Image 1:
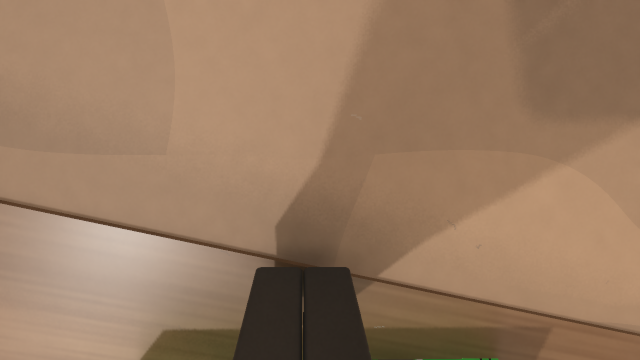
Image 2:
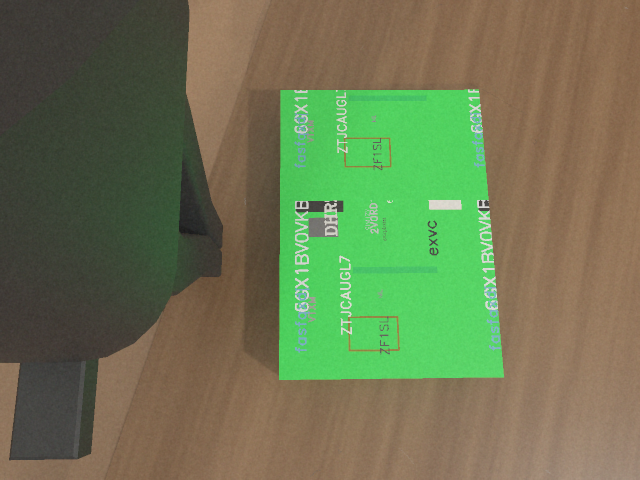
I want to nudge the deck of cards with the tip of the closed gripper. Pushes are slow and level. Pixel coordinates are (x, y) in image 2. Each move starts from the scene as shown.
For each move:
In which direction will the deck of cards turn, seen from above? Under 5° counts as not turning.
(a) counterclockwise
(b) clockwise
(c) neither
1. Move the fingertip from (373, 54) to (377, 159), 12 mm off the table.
c
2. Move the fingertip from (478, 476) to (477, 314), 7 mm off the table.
a
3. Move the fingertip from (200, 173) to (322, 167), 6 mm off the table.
b
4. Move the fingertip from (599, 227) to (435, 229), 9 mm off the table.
c
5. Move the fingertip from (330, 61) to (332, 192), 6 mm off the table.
a
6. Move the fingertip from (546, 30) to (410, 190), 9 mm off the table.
a
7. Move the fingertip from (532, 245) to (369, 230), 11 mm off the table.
c
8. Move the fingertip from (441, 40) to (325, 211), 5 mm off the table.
a
